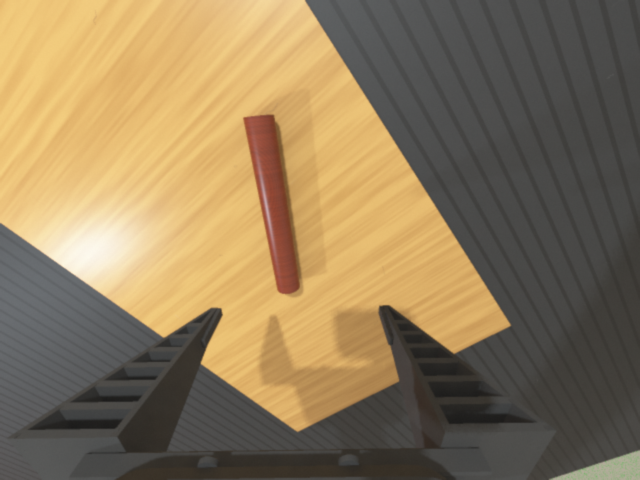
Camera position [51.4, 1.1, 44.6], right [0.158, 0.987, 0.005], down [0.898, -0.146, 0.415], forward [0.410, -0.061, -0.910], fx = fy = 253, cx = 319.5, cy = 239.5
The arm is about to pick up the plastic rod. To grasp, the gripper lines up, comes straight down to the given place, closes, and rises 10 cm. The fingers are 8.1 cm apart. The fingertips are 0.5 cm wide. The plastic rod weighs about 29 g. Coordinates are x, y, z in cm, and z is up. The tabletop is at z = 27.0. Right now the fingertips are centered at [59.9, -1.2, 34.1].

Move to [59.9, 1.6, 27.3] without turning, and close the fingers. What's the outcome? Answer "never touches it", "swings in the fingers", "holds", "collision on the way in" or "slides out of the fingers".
collision on the way in

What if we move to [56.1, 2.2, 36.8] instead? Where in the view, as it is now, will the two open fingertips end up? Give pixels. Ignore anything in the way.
[254, 264] and [483, 260]
